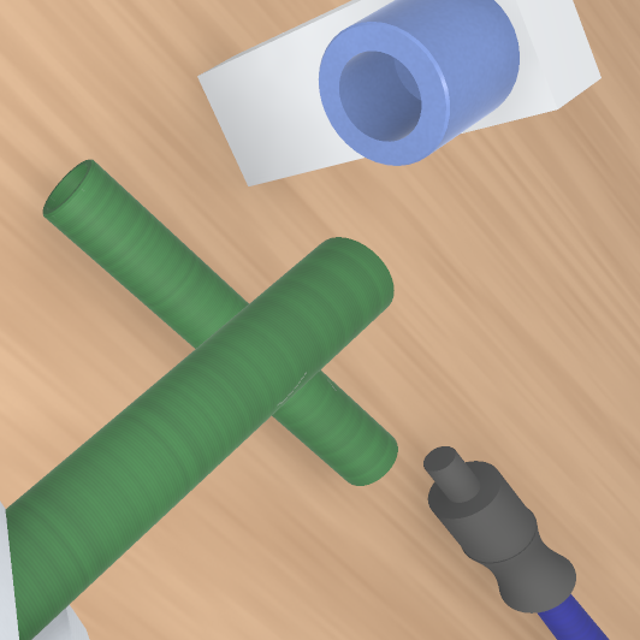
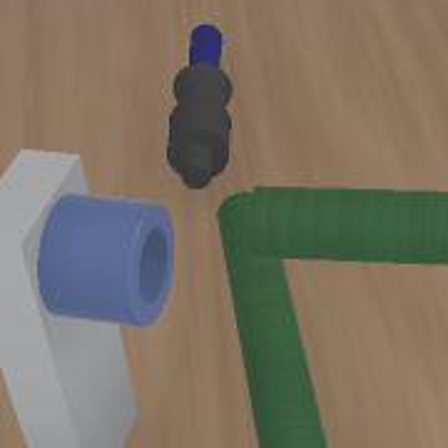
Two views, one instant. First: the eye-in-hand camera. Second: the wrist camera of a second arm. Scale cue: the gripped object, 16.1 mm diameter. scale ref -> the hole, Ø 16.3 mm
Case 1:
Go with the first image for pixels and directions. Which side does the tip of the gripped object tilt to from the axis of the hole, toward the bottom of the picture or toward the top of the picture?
Up
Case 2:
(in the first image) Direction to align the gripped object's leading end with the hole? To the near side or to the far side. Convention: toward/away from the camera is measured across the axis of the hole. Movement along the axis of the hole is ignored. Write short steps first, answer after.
The first image: tip at (352, 276), hole at (378, 97)
The second image: tip at (256, 221), hole at (153, 265)
Let g be the gap along the axis, d the offset away from the first image's camera, and s the offset downward in the first image
s ≈ 23.1 mm
In the first image it looks 18.9 mm out along the axis: 0.69 g + 0.72 d - 0.07 s = 18.9
In the second image it looks 21.5 mm out along the axis: 0.94 g + 0.29 d + 0.17 s = 21.5
Solving: g = 14.1 mm, d = 15.0 mm
Final answer: Near side
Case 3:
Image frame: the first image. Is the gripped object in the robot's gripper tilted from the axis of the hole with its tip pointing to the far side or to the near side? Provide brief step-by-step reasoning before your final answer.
Tip at (352, 276)
50 mm back along its center line: (162, 444)
If it were straight, that would be at (145, 427)
The difference has a component of 3.6 px to the near side
At about 2.67 px/mm, that's 3.6 / 2.67 = 1.3 mm
Its back end leans asin(1.3 / 50) = 1° that way, so its tip points to the far side
Final answer: Far side
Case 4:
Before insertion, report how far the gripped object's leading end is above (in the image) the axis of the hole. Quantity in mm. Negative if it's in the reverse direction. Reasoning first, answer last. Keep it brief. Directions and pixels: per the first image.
Tip at (352, 276), hole at (378, 97)
Gap along the axis ≈ 14.0 mm
Pushed straight in, it lands at (402, 239)
Its miss has a component of 131.0 px toward the bottom of the picture
Scale that way ≈ 5.67 px/mm
Offset = 131.0 / 5.67 = 23.1 mm
Final answer: -23.1
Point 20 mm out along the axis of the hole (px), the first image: (299, 147)
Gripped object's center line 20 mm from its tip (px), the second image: (344, 224)
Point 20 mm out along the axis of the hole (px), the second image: (247, 276)
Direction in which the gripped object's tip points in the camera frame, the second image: [-0.98, -0.04, 0.19]
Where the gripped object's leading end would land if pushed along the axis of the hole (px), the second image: (197, 215)
